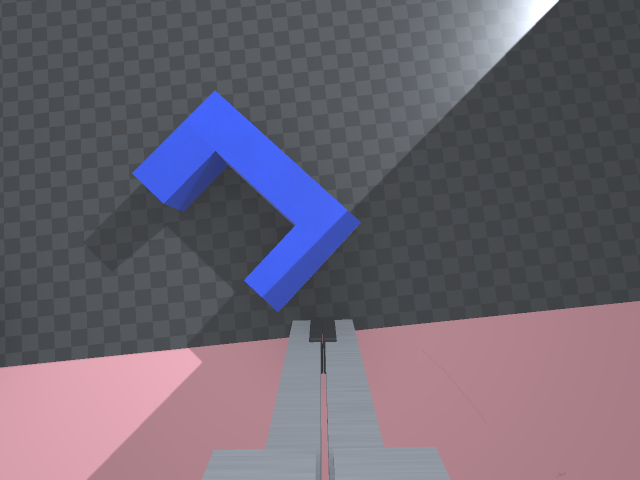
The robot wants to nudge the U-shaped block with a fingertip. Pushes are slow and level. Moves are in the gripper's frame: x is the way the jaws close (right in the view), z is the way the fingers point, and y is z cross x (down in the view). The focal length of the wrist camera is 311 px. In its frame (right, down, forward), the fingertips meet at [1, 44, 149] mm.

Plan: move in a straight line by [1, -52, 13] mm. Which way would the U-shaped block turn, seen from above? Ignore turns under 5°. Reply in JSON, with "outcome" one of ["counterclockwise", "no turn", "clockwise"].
{"outcome": "counterclockwise"}
